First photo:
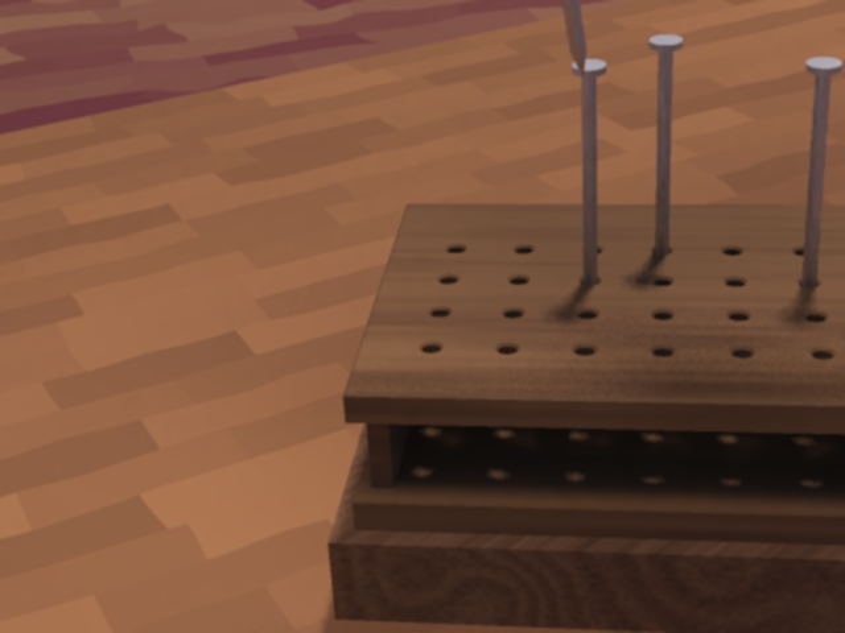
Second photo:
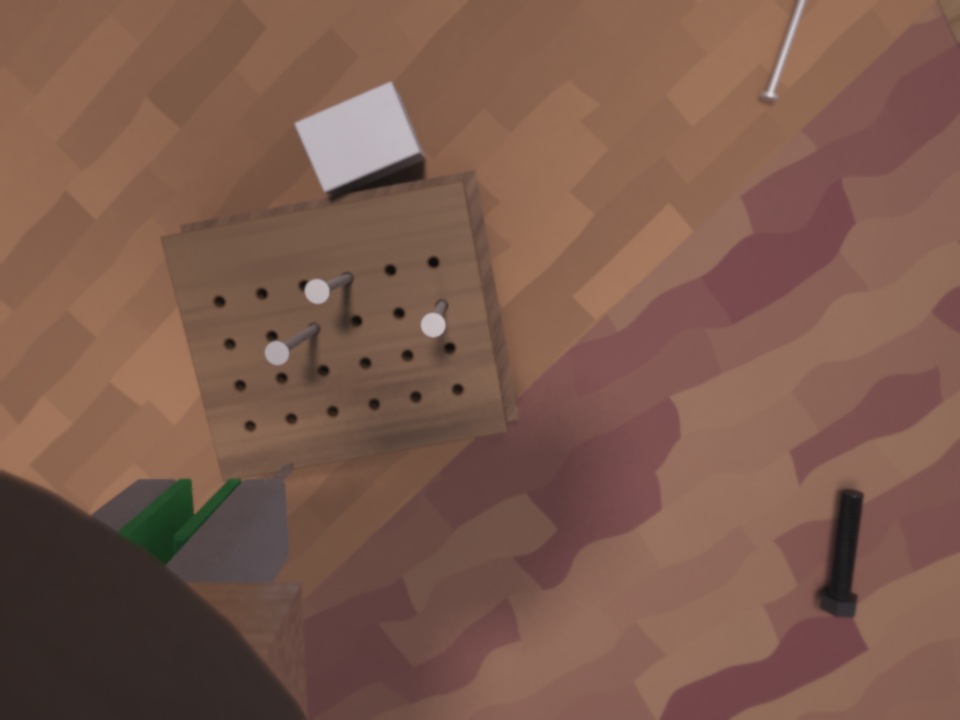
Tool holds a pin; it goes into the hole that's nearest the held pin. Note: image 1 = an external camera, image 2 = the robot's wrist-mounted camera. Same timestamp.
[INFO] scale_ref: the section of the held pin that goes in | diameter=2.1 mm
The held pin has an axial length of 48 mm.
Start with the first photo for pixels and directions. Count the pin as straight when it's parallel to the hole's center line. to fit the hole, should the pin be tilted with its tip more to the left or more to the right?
left
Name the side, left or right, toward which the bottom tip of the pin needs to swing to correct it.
left
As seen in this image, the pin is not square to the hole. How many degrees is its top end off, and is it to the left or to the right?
9 degrees, to the left
